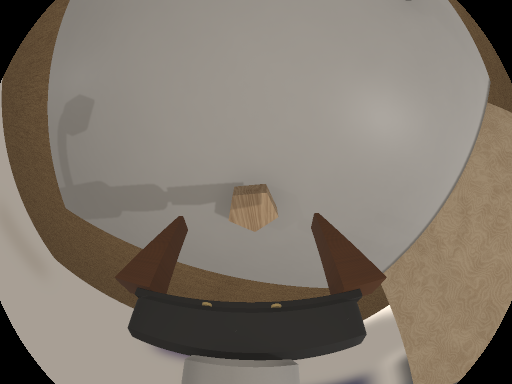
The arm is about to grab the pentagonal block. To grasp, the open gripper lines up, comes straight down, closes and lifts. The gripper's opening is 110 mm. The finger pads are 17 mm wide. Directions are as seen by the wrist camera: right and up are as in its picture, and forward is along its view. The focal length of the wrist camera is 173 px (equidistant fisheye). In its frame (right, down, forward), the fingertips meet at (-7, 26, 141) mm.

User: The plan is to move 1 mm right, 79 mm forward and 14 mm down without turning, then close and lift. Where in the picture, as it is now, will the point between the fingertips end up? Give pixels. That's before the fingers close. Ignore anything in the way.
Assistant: (251, 222)

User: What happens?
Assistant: A finger catches its edge, and pushes it aside.

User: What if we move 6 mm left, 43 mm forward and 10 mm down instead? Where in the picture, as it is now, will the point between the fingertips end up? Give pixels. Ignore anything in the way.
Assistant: (244, 224)

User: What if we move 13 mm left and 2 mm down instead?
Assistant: (231, 225)

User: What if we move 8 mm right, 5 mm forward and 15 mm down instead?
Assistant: (257, 238)

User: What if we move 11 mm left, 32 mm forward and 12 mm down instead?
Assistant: (238, 228)
